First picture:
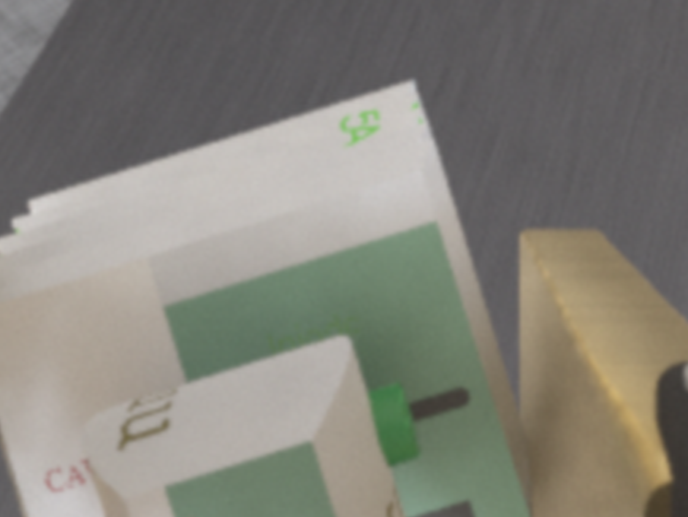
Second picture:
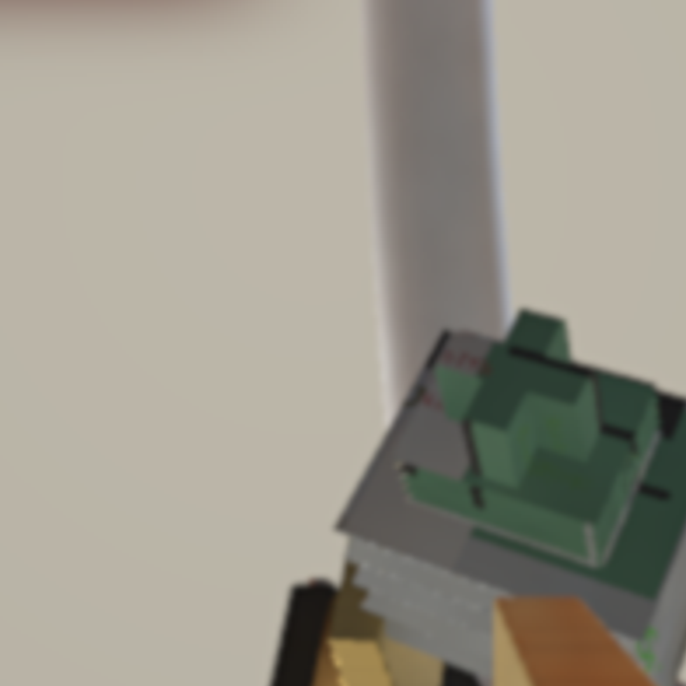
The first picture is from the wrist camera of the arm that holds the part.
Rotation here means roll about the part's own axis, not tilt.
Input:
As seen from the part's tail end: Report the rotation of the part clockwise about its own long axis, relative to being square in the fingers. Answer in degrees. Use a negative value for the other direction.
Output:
-17.4

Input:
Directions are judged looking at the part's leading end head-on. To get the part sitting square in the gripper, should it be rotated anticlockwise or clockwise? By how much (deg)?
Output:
anticlockwise, 17.4°

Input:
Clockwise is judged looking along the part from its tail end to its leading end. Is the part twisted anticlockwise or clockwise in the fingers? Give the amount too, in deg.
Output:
anticlockwise, 17.4°

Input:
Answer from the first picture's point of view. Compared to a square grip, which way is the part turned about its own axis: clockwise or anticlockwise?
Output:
anticlockwise
